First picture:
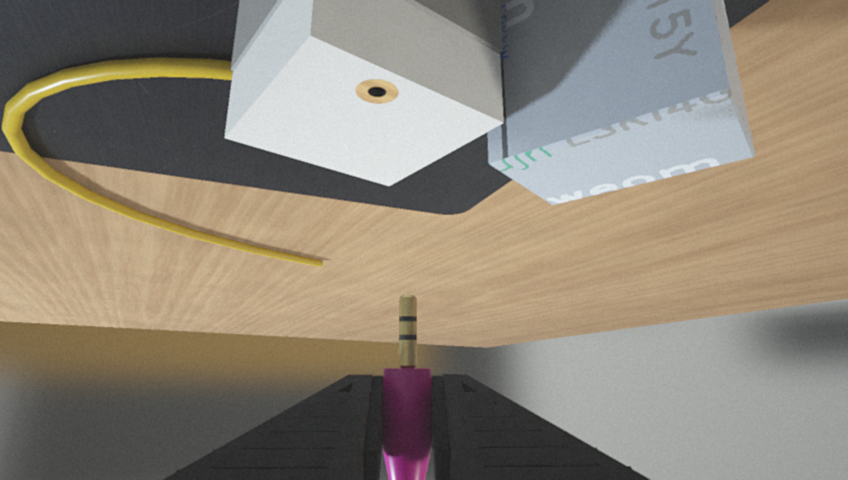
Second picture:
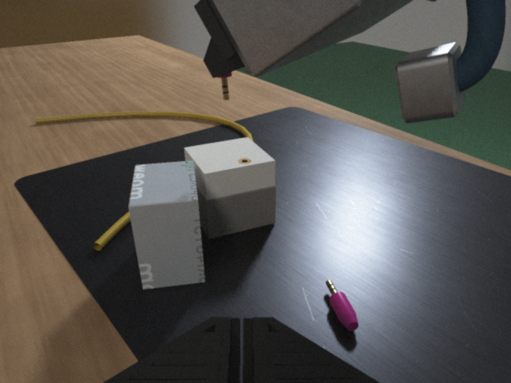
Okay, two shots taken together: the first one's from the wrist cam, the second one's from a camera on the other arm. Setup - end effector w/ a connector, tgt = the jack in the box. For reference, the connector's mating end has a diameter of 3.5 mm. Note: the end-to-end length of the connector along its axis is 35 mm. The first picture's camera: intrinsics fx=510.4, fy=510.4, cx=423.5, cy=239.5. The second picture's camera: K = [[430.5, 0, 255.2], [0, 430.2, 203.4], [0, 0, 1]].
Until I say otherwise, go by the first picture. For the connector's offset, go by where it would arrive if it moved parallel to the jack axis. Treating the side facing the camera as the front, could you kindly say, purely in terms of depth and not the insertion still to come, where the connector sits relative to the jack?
Behind it
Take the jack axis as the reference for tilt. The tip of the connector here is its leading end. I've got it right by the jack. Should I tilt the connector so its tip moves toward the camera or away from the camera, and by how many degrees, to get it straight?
Tip away from the camera, 3.9°
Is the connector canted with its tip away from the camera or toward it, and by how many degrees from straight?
Tip toward the camera, 3.9°
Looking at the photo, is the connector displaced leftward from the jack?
No
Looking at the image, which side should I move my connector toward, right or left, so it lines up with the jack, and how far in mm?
Left, 7.1 mm
